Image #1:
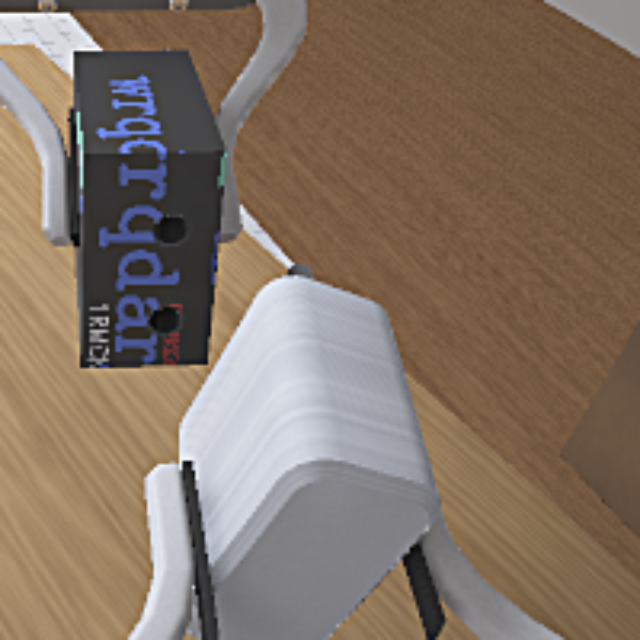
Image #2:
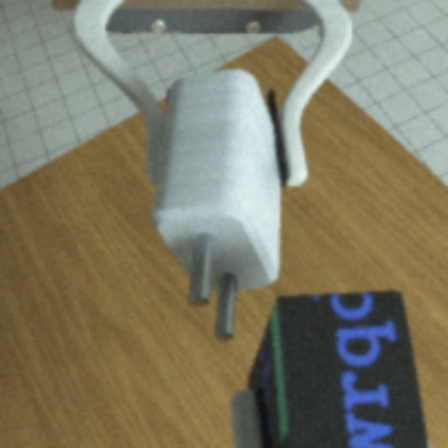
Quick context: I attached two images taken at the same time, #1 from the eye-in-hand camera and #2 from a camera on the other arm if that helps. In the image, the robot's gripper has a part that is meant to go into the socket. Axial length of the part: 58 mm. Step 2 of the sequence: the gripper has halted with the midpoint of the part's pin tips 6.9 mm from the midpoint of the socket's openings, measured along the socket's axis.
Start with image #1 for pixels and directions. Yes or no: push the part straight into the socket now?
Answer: No. Swing the part's back end 6 degrees to the right and 3 degrees away from the viewer, pivoting on its tip. Twist it 21 degrees anticlockwise, as seen from its back end. Shift the part 16 mm to the left and 9 mm toward the viewer. Then slide it straight in.
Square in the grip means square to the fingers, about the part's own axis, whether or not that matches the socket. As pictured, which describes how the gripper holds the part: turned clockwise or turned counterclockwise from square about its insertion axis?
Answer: It's held turned clockwise from square.
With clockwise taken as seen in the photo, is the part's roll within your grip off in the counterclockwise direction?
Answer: No
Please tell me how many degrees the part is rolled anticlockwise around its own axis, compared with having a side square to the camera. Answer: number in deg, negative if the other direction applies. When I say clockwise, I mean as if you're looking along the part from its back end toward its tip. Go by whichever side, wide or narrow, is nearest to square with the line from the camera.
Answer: -33
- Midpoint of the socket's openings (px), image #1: (168, 277)
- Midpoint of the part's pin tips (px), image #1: (273, 315)
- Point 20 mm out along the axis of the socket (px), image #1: (182, 349)
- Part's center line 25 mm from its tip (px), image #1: (286, 411)
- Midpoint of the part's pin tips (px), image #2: (211, 321)
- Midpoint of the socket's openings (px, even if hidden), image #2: (298, 341)
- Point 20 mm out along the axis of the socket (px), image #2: (289, 258)
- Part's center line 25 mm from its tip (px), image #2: (220, 223)
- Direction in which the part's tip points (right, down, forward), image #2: [-0.12, 0.76, -0.64]
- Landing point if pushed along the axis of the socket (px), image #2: (213, 351)
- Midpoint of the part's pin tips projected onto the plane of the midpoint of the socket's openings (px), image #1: (265, 292)
